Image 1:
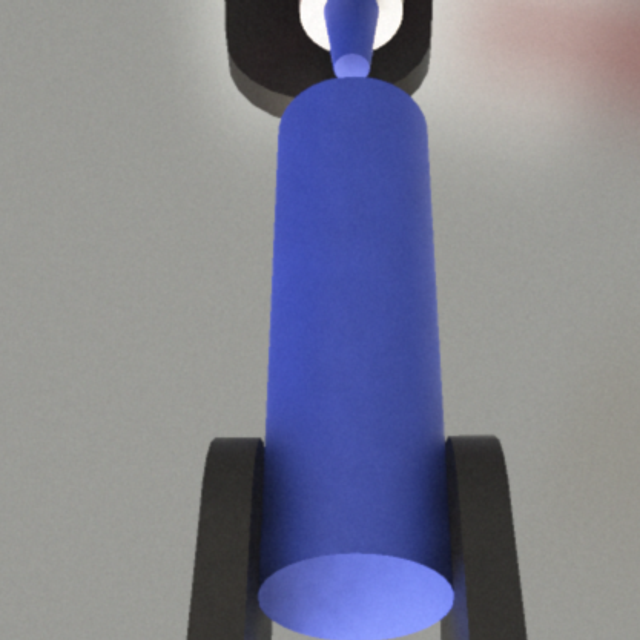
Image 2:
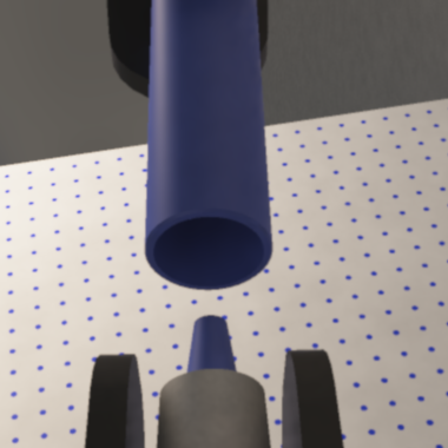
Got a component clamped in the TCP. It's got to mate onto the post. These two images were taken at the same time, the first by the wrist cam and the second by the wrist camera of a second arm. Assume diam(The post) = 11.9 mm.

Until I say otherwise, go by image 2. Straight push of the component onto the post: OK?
Yes. It's lined up and straight, so push it straight on.
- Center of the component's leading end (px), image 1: [352, 134]
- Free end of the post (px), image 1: [351, 68]
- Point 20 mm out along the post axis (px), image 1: [353, 212]
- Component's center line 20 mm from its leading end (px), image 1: [353, 292]
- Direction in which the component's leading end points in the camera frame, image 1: [0.01, -0.83, 0.56]
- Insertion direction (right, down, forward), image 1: [0.01, -0.83, 0.55]
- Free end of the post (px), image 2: [210, 324]
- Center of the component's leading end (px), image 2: [208, 253]
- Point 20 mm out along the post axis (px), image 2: [207, 185]
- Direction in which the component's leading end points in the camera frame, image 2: [0.00, 0.83, -0.55]
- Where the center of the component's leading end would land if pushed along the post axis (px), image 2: [210, 324]
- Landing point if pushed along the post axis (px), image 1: [352, 68]
